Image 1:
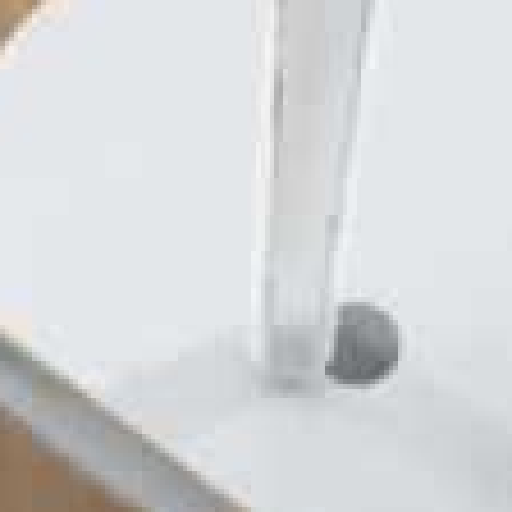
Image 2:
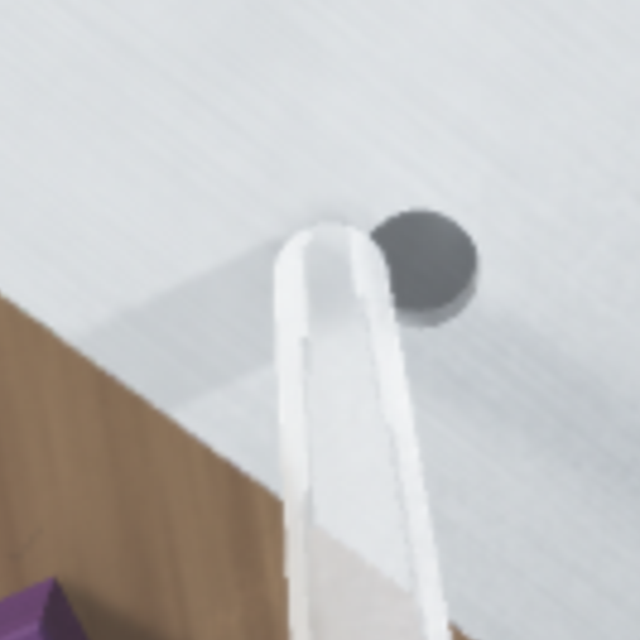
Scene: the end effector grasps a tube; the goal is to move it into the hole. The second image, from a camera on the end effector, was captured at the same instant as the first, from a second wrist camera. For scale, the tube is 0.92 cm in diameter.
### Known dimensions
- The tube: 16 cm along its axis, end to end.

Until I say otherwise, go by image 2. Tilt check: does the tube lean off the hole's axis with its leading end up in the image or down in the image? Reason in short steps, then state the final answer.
Leading end at (330, 278)
50 mm back along its center line: (354, 494)
If it were straight, that would be at (317, 456)
The difference has a component of 39.7 px down in the image
At about 14.7 px/mm, that's 39.7 / 14.7 = 2.7 mm
Its back end leans asin(2.7 / 50) = 3° that way, so its leading end points up in the image
So: up
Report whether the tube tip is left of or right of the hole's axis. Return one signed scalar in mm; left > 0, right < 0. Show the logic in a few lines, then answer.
Leading end at (330, 278), hole at (419, 269)
Gap along the axis ≈ 1.6 mm
Pushed straight in, it lands at (330, 274)
Its miss has a component of 88.5 px left
Scale that way ≈ 12.34 px/mm
Offset = 88.5 / 12.34 = 7.2 mm
So: 7.2
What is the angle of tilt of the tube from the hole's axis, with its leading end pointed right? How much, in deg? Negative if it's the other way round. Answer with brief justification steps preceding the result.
Leading end at (330, 278)
50 mm back along its center line: (354, 494)
If it were straight, that would be at (317, 456)
The difference has a component of 36.0 px right
At about 15.39 px/mm, that's 36.0 / 15.39 = 2.3 mm
Its back end leans asin(2.3 / 50) = 3° that way, so its leading end points left
So: -3
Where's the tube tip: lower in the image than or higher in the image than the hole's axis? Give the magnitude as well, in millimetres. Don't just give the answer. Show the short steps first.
Leading end at (330, 278), hole at (419, 269)
Gap along the axis ≈ 1.6 mm
Pushed straight in, it lands at (330, 274)
Its miss has a component of 4.1 px down in the image
Scale that way ≈ 12.03 px/mm
Offset = 4.1 / 12.03 = 0.3 mm
So: lower, 0.3 mm
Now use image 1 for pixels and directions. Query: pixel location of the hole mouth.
(356, 343)
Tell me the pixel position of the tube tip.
(291, 342)
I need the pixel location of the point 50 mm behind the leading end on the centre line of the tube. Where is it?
(308, 172)
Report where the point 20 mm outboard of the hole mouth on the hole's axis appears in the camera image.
(357, 273)
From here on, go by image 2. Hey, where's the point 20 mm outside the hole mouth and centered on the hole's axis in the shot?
(422, 330)
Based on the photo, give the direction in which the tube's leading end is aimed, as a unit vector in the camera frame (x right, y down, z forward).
[-0.07, -0.34, 0.94]
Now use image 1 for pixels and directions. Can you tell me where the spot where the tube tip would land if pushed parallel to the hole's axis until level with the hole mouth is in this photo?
(291, 347)
